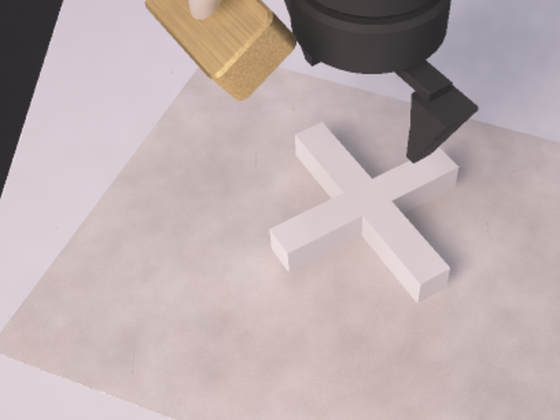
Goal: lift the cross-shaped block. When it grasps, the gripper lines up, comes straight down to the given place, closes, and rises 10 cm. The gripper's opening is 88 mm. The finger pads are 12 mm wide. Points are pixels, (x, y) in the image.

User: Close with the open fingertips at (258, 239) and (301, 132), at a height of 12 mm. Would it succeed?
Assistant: No
